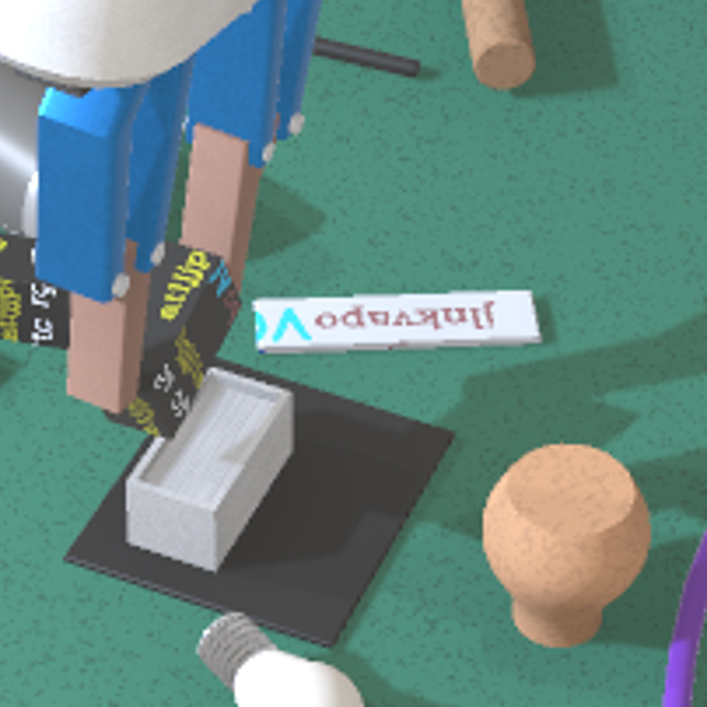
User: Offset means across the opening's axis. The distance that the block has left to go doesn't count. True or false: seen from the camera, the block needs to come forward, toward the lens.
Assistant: True
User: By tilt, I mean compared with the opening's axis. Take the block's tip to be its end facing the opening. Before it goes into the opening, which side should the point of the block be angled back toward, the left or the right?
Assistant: It should be angled back toward the left.
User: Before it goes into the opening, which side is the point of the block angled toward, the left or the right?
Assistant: It's angled toward the right.
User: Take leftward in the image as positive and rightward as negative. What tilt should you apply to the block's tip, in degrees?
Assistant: 14°
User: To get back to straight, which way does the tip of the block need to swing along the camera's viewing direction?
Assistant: Toward the camera
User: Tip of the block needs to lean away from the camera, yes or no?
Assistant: No
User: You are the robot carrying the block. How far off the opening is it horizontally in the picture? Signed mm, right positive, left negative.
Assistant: -7.1 mm
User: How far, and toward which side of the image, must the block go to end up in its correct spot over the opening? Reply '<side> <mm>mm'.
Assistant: right 7.1mm
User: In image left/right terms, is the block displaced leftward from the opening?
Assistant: Yes
